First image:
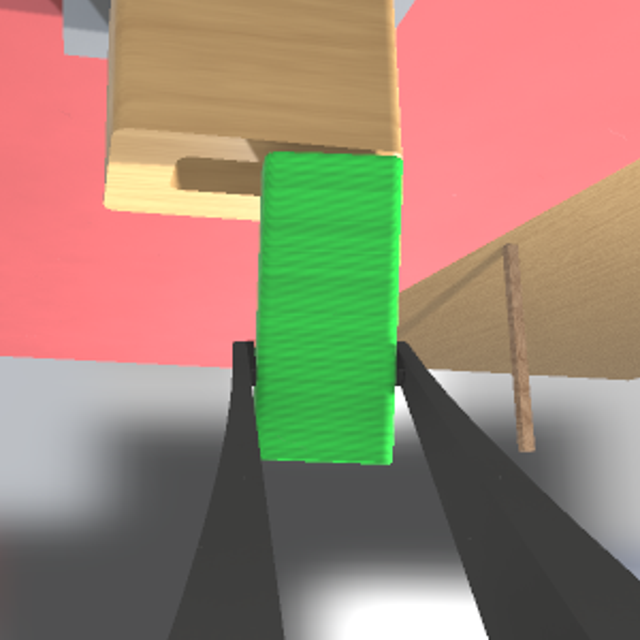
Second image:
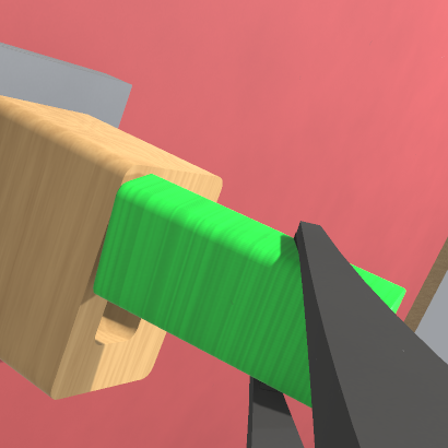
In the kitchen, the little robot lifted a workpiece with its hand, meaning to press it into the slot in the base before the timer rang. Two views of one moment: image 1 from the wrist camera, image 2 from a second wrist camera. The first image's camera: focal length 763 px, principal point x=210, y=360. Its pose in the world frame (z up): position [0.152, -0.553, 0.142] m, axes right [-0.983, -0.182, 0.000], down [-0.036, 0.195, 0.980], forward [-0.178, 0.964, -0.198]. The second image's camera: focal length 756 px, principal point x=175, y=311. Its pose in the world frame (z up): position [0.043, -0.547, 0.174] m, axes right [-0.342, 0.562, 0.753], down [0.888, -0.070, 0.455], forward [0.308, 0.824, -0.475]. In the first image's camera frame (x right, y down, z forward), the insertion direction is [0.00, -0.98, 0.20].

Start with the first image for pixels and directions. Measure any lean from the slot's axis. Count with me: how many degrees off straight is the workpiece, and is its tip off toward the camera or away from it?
11 degrees, toward the camera.
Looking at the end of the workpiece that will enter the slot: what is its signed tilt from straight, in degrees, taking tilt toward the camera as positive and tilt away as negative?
11°
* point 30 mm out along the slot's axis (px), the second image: x=209, y=341
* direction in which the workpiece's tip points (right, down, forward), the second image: [-0.85, -0.44, 0.31]
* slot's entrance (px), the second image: x=131, y=293
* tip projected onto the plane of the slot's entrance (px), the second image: x=116, y=230
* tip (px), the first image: x=330, y=164
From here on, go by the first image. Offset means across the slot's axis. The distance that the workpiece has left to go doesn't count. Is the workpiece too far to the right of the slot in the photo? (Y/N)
Y
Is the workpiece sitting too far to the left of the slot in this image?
No
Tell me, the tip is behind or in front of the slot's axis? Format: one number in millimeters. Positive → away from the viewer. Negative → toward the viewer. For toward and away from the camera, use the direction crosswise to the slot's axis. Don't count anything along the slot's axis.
-10.8
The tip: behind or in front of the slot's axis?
in front
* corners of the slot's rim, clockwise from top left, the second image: x=128, y=241, x=169, y=241, x=133, y=339, x=91, y=346
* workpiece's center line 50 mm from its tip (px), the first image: x=322, y=367
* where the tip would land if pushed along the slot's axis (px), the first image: x=329, y=155
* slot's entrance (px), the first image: x=235, y=178
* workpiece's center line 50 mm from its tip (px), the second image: x=289, y=315
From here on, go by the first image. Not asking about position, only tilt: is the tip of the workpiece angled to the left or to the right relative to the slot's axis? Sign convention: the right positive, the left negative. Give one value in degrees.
3
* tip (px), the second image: x=122, y=233
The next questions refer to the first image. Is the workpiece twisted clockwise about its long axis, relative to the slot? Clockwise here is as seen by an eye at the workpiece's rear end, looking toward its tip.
no
